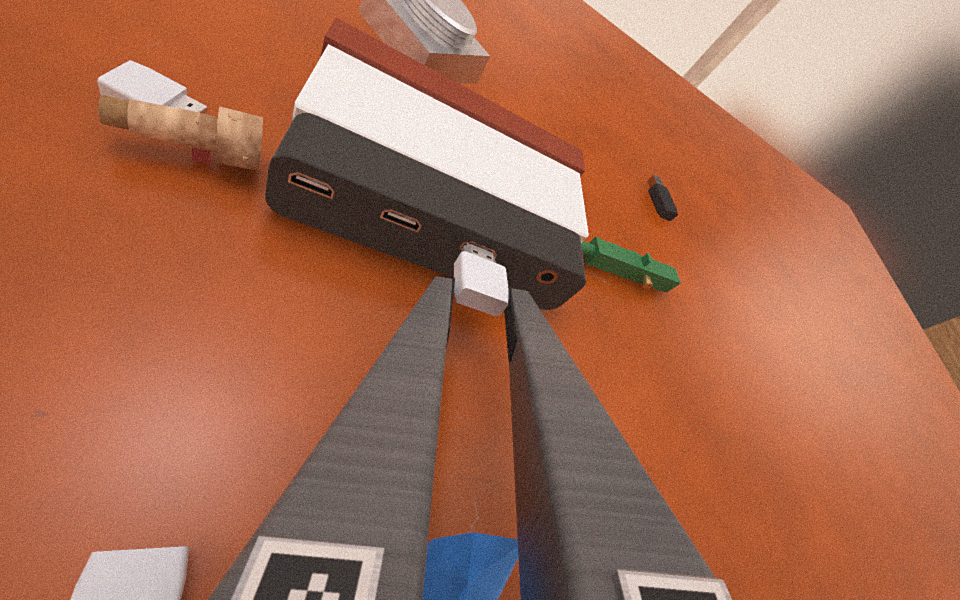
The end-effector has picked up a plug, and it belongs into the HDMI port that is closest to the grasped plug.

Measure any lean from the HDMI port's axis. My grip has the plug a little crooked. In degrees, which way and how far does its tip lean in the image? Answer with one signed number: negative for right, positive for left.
4°
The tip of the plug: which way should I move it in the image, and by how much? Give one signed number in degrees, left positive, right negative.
-4°
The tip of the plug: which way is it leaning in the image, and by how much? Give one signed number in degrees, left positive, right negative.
4°
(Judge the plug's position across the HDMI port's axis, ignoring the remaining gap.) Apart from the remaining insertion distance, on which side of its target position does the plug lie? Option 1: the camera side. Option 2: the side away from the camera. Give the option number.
1
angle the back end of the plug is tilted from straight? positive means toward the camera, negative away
+10°
